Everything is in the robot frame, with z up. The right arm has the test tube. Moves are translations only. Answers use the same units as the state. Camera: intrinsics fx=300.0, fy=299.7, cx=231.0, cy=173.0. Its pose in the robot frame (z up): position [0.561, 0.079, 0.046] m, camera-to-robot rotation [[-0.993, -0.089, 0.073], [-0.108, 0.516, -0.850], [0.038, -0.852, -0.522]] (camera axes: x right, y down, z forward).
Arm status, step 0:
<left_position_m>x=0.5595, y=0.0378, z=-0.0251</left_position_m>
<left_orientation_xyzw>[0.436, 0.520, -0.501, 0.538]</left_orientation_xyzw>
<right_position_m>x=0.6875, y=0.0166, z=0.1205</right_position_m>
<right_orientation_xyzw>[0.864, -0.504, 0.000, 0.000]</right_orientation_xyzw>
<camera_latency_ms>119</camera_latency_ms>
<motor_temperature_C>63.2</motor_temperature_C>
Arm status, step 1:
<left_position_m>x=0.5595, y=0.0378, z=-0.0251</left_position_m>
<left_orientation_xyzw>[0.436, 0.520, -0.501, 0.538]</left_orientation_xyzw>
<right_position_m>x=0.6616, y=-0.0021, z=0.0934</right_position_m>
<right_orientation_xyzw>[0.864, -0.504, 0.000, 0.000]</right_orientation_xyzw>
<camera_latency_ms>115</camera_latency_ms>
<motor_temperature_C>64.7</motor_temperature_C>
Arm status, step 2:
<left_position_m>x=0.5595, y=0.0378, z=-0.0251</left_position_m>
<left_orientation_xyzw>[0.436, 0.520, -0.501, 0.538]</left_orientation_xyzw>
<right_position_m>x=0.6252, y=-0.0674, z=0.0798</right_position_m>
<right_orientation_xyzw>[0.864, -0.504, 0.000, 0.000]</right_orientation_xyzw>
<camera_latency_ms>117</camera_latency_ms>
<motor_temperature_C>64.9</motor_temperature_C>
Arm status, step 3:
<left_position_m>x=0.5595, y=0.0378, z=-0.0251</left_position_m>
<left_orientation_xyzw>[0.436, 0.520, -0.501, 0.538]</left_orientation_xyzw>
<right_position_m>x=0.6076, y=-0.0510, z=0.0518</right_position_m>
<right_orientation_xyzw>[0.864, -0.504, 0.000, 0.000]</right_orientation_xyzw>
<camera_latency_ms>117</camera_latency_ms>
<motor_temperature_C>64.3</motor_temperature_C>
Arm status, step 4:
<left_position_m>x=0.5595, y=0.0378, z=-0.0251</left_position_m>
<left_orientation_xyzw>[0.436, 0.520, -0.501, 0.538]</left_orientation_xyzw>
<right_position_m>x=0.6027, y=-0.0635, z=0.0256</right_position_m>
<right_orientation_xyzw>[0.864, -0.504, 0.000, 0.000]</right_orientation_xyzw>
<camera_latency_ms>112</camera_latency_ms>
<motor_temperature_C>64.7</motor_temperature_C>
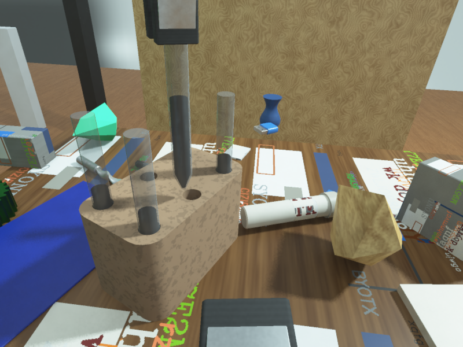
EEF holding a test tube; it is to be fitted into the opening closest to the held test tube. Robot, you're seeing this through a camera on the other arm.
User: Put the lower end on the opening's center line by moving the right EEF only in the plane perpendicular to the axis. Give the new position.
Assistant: x=0.5985, y=-0.0665, z=0.0256
